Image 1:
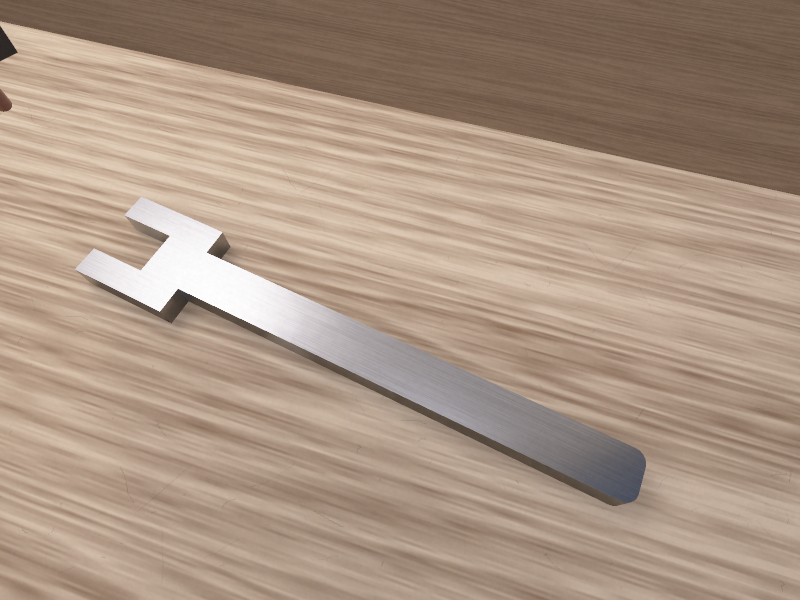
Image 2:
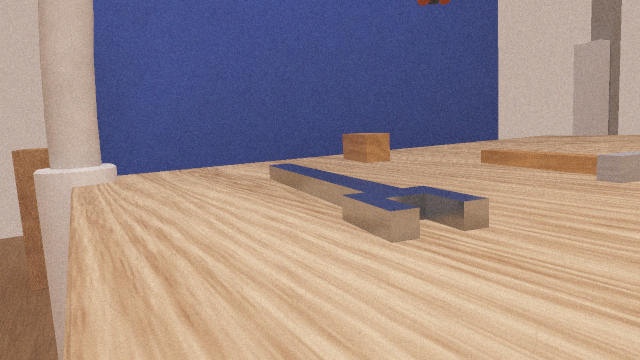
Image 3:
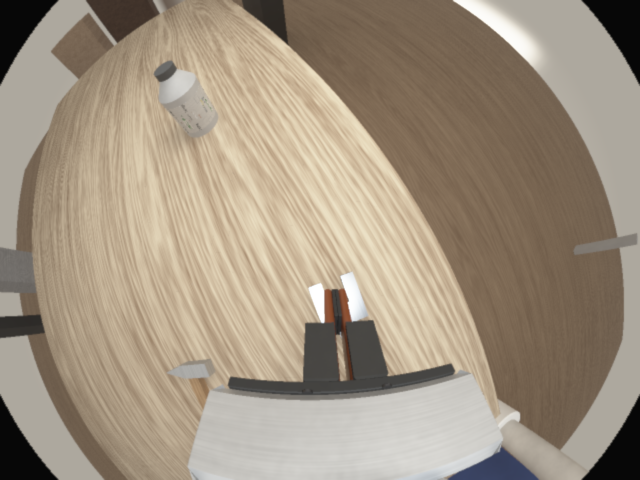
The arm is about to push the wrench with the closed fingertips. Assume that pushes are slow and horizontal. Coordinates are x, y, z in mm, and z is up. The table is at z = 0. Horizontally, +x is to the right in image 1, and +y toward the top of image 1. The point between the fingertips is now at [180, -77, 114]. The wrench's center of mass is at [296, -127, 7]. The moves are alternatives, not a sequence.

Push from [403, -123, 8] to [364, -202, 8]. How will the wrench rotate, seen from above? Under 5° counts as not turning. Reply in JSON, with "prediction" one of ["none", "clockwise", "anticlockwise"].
{"prediction": "clockwise"}

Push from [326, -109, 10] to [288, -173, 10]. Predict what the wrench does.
It slides, and turns clockwise by about 25° (seen from above).

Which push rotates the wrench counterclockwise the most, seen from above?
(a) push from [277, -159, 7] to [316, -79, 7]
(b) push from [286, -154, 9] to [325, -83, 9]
(b)
